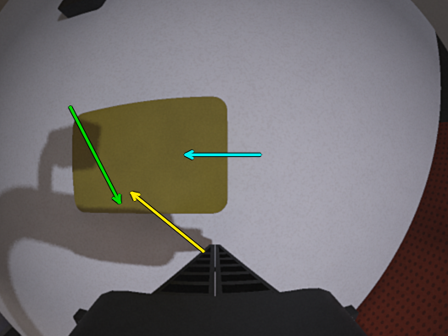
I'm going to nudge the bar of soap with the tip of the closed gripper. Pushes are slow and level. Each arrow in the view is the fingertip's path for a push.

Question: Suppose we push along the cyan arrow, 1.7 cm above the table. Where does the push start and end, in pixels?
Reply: From (260, 154) to (185, 154)

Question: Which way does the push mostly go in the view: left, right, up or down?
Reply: left

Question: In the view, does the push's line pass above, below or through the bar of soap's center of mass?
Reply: Through it

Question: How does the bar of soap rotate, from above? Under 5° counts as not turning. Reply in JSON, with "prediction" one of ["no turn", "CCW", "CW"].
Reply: {"prediction": "no turn"}
